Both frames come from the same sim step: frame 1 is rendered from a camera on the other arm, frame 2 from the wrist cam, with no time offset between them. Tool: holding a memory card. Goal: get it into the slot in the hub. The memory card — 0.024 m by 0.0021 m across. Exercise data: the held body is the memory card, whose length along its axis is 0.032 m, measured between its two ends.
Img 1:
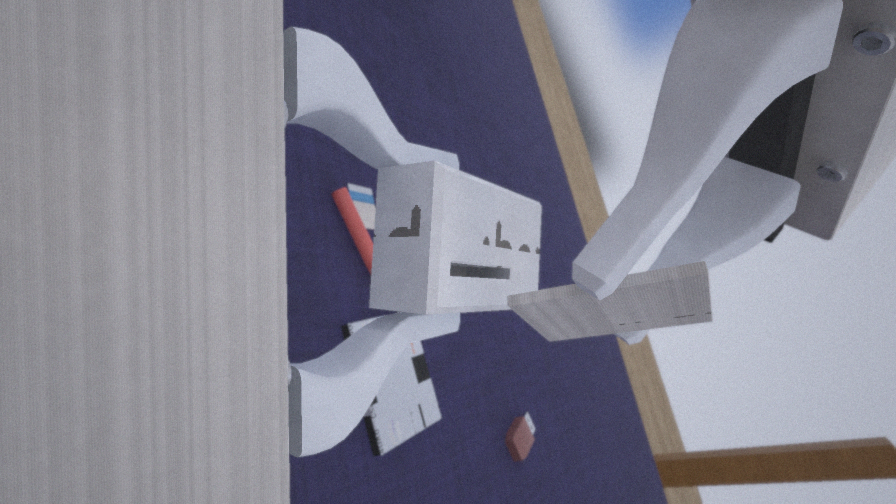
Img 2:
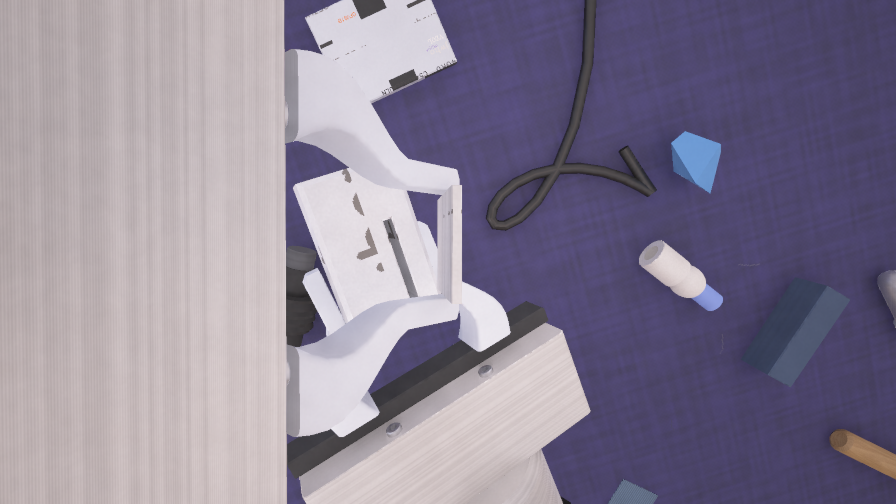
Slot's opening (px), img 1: (484, 271)
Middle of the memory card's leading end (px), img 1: (529, 320)
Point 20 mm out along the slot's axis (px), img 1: (576, 276)
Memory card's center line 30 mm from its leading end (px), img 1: (696, 296)
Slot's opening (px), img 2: (401, 259)
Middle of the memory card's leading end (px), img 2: (441, 244)
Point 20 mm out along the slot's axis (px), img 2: (423, 266)
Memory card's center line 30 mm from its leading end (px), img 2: (455, 244)
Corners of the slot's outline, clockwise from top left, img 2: (383, 221), (391, 218), (419, 296), (411, 300)
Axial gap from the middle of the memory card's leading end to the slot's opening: 10.1 mm
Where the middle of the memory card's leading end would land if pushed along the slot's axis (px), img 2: (428, 242)
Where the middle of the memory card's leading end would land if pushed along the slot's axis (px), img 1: (486, 316)

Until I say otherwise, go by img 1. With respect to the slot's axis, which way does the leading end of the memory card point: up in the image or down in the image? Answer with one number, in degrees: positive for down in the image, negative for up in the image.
14

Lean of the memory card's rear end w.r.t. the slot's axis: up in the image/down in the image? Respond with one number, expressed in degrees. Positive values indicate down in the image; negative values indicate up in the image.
-14

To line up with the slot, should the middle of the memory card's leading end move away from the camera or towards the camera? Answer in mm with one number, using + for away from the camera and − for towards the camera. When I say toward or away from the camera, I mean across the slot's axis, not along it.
-2.1

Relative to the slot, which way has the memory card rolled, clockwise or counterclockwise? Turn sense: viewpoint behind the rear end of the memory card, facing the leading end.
Clockwise

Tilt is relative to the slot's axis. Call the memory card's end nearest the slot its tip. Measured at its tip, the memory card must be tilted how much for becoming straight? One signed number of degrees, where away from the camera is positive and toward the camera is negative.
+8°

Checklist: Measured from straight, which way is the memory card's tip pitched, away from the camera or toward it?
The tip is pitched 8° toward the camera.

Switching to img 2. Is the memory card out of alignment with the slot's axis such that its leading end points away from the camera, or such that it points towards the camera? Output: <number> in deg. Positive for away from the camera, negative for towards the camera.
16

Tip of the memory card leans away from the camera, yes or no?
Yes
